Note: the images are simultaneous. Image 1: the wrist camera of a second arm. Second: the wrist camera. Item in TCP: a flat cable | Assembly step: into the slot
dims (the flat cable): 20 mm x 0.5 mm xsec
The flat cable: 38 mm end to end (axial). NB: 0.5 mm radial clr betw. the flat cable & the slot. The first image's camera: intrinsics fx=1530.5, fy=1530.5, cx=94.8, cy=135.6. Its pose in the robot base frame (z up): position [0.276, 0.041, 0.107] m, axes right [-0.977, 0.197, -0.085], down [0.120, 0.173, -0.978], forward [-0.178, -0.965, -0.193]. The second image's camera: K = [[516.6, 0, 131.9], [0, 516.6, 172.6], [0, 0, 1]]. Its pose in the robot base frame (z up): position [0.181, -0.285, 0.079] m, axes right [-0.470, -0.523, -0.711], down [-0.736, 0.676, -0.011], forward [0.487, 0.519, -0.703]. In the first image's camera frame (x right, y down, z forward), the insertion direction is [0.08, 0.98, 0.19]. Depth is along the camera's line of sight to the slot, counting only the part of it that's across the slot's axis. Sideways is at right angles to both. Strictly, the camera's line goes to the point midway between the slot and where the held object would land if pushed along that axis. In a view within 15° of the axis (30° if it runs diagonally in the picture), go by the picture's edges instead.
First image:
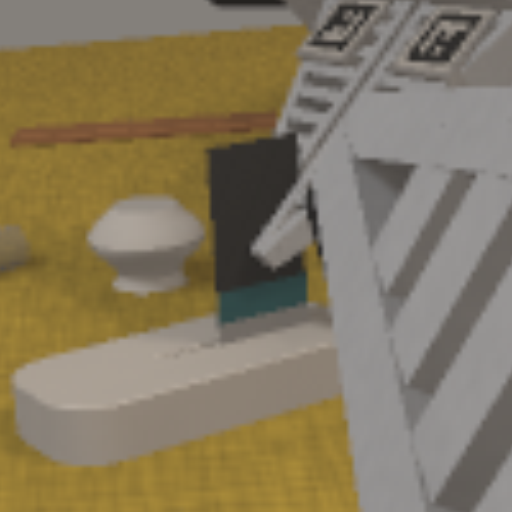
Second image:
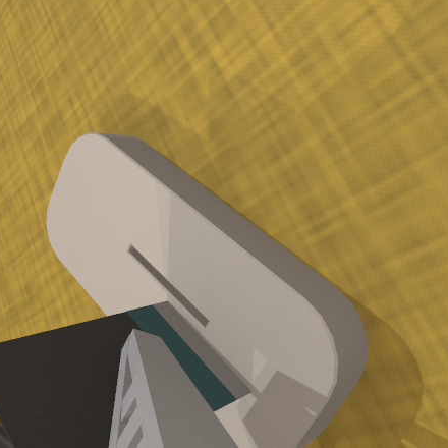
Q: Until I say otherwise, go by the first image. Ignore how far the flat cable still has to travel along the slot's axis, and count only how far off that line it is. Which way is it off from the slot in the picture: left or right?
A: Right

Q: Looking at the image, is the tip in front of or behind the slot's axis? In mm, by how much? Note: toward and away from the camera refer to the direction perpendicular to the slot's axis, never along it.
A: 4.3 mm behind

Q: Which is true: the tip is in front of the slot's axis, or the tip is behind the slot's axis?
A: behind

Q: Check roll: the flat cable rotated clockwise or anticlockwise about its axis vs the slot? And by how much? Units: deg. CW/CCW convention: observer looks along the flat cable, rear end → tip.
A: 2° clockwise

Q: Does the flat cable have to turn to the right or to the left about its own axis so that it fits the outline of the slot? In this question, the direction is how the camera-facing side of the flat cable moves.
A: right
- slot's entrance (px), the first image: (204, 345)
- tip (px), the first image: (265, 333)
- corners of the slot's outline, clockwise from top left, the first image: (154, 357), (248, 331), (252, 333), (158, 359)
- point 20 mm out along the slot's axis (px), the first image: (196, 243)
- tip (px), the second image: (205, 343)
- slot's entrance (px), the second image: (164, 283)
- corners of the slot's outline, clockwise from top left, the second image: (130, 245), (207, 321), (204, 327), (127, 251)
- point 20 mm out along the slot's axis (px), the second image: (74, 302)
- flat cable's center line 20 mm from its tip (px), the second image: (115, 376)
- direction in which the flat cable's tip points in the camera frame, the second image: [0.71, 0.01, 0.70]
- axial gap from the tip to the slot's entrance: 0.1 mm
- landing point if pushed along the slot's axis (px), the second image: (206, 343)
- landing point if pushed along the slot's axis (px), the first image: (265, 334)
